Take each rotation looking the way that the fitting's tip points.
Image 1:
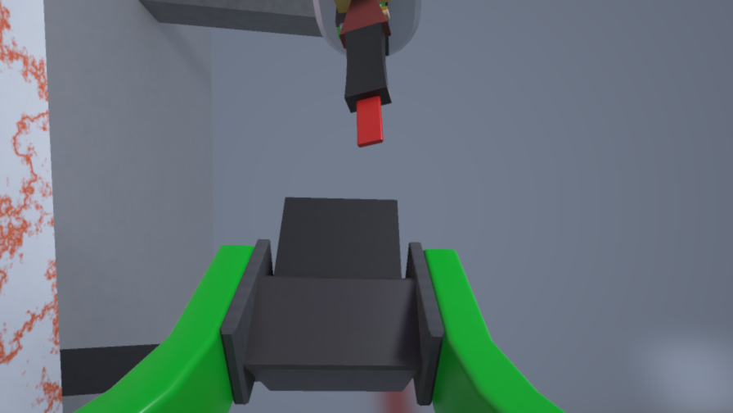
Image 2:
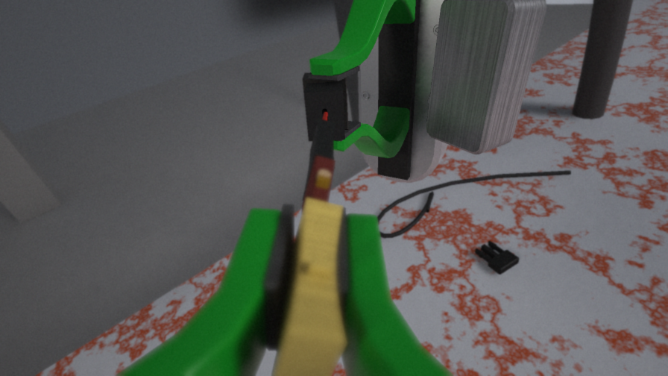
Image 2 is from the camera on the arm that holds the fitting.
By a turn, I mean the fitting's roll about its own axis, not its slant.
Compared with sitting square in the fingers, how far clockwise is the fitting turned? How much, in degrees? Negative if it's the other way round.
11.9
